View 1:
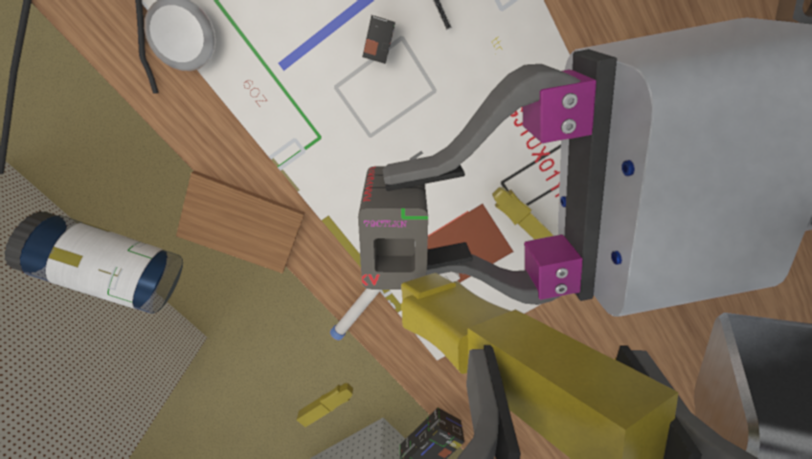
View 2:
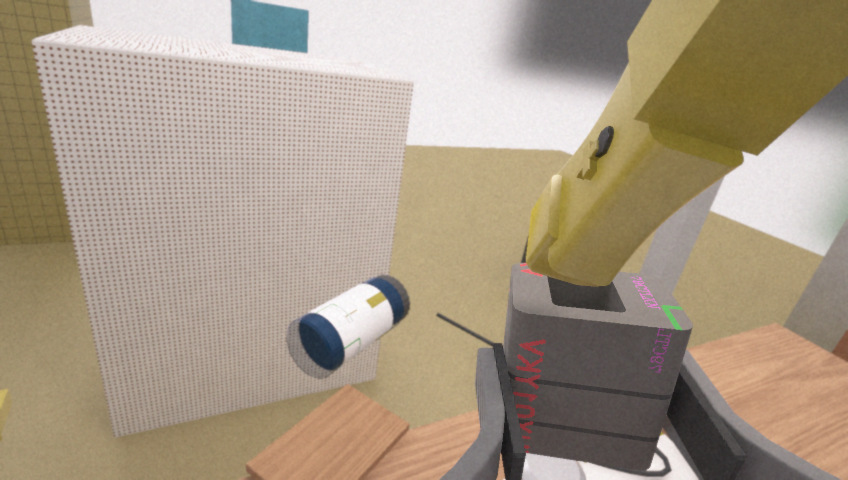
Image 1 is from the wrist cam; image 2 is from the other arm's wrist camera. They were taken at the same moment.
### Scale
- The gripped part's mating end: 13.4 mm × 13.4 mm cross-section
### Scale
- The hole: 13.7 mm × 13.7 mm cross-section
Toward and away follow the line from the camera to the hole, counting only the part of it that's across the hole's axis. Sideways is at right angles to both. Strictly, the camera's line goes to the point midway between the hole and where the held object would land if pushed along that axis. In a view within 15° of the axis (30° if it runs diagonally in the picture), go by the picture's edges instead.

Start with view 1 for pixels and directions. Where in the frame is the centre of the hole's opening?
(394, 255)
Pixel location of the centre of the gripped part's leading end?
(415, 293)
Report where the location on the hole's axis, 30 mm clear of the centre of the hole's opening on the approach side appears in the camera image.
(392, 318)
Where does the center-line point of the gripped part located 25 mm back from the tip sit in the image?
(464, 324)
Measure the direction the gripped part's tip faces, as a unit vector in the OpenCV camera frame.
[-0.51, -0.22, 0.83]
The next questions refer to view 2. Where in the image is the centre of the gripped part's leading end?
(556, 255)
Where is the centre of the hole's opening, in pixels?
(583, 291)
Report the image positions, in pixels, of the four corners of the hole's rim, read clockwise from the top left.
(546, 273), (611, 279), (627, 313), (552, 305)
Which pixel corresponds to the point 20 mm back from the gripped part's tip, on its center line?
(613, 185)
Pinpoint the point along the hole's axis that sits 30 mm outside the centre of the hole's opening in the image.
(611, 143)
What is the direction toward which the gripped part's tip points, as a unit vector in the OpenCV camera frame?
[-0.17, 0.55, 0.82]
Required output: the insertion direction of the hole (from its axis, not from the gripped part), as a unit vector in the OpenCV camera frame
[-0.02, 0.92, 0.38]
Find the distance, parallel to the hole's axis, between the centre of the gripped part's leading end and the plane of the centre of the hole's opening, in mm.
10 mm
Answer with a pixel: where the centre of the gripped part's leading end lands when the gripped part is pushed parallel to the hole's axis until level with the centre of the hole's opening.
(549, 304)
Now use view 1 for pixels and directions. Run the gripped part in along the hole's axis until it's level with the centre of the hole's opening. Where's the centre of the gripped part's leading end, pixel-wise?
(414, 273)
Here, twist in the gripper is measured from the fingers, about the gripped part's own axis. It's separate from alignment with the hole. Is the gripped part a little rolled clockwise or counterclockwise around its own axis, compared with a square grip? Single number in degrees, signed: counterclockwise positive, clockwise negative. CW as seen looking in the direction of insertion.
5
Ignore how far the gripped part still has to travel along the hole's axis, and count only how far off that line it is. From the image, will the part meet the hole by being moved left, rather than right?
Yes
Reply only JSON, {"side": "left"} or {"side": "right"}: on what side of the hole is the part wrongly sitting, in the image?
{"side": "right"}
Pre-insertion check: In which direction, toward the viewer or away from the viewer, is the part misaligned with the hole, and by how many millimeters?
Away from the viewer, 7 mm
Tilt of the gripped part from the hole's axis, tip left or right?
left
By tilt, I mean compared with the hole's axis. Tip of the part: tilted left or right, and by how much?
Left by 31°
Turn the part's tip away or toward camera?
toward
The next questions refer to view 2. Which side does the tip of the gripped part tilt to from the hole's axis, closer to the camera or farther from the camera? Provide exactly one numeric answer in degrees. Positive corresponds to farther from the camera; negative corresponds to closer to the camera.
29
